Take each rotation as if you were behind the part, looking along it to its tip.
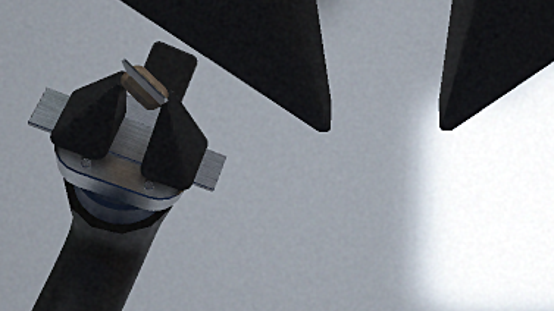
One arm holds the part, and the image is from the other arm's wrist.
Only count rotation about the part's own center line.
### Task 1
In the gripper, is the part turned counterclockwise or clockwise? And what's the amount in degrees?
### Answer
counterclockwise, 22.8 degrees
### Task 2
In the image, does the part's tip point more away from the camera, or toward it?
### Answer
toward
